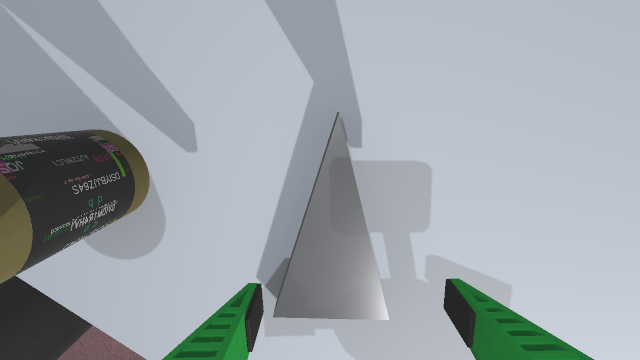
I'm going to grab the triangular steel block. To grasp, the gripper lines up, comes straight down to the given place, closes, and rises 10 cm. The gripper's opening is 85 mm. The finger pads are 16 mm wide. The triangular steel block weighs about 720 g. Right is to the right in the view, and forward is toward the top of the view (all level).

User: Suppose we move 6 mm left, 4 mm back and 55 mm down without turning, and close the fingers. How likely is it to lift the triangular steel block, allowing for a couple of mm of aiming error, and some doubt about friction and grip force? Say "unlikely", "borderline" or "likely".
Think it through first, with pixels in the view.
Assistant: Open fingertips: [270, 249] and [400, 246]
Their height above the table: 6 mm
Way in: clear.
The fingers overlap it by 13 mm from their tips.
Width at the pads: 54 mm
Once gripped, the pads press on it about 15° from head-on.
Weight: about 720 g
Center of mass: [332, 250], 1 mm horizontally from the middle of where it's gripped
The pads can hold that.
Answer: likely

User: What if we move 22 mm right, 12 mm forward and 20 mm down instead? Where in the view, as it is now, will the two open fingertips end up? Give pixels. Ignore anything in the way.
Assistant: [310, 253] and [471, 249]

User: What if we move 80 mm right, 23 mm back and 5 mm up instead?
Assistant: [431, 346] and [614, 342]
